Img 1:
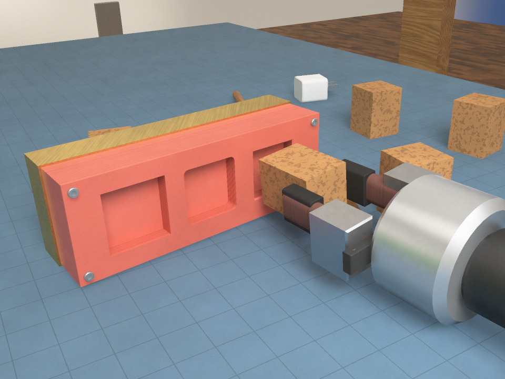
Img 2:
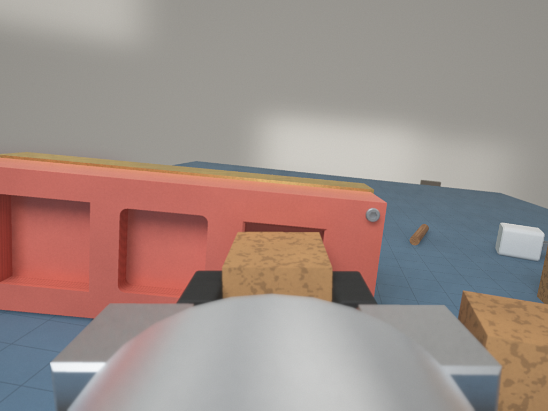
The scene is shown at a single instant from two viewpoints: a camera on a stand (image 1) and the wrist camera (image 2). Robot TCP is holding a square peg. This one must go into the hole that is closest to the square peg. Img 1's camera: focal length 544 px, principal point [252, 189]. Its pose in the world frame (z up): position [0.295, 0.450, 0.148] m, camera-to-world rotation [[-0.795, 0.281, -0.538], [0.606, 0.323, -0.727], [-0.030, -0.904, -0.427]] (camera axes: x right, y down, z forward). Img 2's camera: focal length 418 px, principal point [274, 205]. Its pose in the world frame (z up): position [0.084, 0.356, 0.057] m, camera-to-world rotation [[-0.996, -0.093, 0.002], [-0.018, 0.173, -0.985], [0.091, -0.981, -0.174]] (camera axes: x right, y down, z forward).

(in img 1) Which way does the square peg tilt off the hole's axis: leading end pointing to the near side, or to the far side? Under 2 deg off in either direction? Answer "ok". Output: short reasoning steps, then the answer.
Leading end at [280, 173]
30 mm back along its center line: [310, 187]
If it were straight, that would be at [310, 187]
The difference has a component of 0.0 px to the near side
At about 1.04 px/mm, that's 0.0 / 1.04 = 0.0 mm
Its rear end leans asin(0.0 / 30) = 0° that way
So: ok
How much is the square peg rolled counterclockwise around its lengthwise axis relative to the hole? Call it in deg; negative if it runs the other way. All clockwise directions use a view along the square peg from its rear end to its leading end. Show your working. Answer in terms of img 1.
Across its leading end, its midline runs from [278, 150] to [282, 194]
Matched to the hole, that would run from [279, 150] to [280, 195]
So it's rolled about 5° counterclockwise
So: 5
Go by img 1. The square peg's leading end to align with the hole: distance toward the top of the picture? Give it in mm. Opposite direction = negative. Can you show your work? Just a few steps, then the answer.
Leading end at [280, 173], hole at [274, 169]
Gap along the axis ≈ 7.6 mm
Pushed straight in, it lands at [272, 169]
Its miss has a component of 0.8 px toward the bottom of the picture
Scale that way ≈ 1.46 px/mm
Offset = 0.8 / 1.46 = 0.5 mm
So: 0.5
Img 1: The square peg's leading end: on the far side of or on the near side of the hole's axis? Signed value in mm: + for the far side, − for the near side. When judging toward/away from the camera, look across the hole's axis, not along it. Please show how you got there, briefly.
Img 1: leading end at [280, 173], hole at [274, 169]
Img 2: leading end at [278, 271], hole at [281, 265]
Let g be the gap along the axis, d the offset away from img 1's camera, and s the offset downward in img 1
s ≈ 0.5 mm
In img 1 it looks 4.6 mm out along the axis: 0.7 g + 0.71 d = 4.6
In img 2 it looks -1.1 mm across the axis (right is positive): 0.77 d - 0.64 s = -1.1
Solving: g = 7.6 mm, d = -1.0 mm
So: -1.0
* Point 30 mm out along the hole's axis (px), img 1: [303, 183]
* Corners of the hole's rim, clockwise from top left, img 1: [253, 152], [292, 140], [292, 185], [255, 199]
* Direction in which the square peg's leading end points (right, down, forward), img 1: [-0.61, -0.32, 0.73]
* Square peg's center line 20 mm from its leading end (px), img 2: [277, 288]
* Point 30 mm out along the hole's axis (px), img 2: [281, 292]
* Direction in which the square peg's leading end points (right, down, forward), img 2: [0.02, -0.17, 0.98]
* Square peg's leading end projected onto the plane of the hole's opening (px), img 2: [278, 265]
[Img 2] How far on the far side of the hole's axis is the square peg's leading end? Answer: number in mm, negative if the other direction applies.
-0.2
